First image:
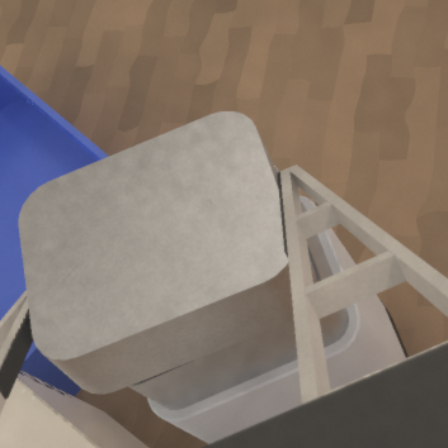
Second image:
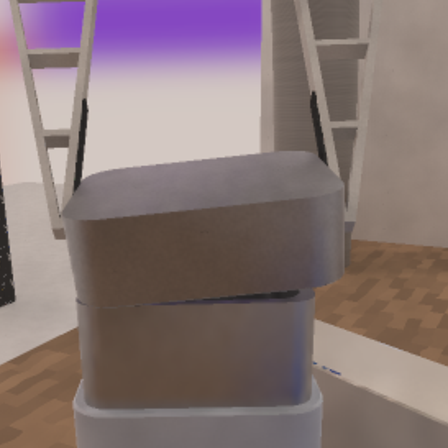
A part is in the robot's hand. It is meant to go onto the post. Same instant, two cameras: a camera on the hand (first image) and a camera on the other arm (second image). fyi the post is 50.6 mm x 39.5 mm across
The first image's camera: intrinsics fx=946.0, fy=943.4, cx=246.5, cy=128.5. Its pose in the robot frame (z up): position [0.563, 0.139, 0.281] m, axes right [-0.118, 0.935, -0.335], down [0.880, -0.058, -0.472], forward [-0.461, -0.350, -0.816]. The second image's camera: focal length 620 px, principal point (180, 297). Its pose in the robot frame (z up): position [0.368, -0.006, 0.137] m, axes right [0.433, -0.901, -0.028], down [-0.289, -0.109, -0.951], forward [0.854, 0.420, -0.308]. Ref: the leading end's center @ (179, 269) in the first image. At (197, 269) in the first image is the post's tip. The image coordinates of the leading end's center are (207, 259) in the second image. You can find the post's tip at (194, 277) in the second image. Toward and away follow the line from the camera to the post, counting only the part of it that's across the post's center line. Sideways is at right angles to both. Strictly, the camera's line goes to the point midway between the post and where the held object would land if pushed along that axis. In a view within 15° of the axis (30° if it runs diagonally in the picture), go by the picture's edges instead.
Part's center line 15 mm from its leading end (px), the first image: (154, 235)
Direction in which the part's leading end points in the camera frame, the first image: [0.29, 0.58, 0.76]
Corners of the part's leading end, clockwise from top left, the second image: (99, 240), (311, 218), (353, 285), (71, 312)
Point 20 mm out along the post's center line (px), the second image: (192, 191)
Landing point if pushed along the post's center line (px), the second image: (207, 276)
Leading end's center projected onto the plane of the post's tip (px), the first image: (186, 275)

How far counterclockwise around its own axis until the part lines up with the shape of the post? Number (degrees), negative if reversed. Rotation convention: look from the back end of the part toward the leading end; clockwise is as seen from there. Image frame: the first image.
0.0

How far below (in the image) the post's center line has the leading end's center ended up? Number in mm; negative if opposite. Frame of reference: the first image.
2.8

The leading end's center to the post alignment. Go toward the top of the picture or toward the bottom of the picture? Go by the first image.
Up

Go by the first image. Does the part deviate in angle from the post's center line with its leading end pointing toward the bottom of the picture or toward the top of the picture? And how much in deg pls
Down, 6.7°

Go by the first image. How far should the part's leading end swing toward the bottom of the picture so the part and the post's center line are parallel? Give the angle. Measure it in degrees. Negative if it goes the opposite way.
-6.7

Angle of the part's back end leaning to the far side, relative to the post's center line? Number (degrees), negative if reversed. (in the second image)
-5.9

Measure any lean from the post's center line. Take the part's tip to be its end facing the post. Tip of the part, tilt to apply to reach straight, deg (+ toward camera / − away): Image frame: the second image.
5.9°

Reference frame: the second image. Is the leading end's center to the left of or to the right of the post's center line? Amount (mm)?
Right, 3.0 mm

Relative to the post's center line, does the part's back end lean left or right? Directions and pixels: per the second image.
Left

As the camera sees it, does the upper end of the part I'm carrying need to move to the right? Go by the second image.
Yes
